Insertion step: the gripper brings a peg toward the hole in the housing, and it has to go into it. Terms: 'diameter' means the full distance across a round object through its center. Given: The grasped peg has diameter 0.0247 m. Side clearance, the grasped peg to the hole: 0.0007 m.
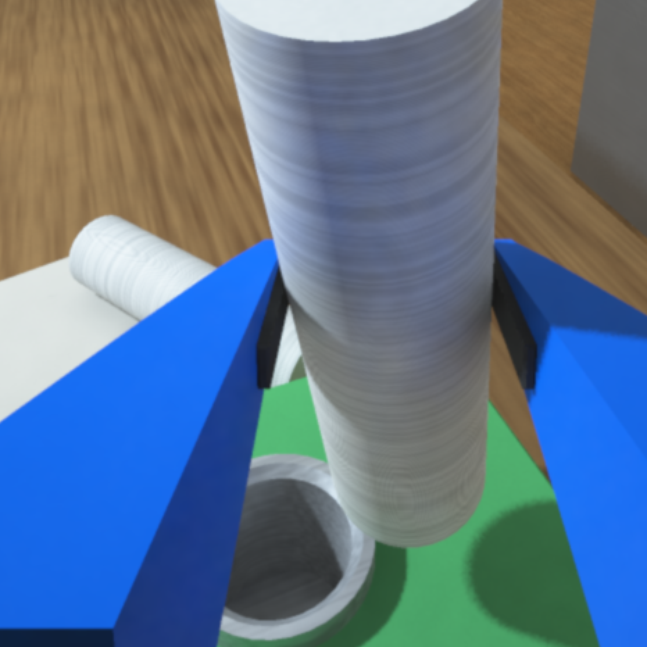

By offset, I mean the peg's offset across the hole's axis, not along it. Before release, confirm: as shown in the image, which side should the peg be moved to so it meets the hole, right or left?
Left

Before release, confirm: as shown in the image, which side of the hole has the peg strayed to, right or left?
Right

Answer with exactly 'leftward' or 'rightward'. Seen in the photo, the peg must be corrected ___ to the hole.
leftward

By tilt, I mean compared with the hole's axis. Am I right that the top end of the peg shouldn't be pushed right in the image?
No

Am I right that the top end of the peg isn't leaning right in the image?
Yes

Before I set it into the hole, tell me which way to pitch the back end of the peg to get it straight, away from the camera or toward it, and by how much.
Away from the camera by 12°

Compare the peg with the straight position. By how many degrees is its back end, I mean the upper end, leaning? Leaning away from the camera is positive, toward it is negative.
-12°
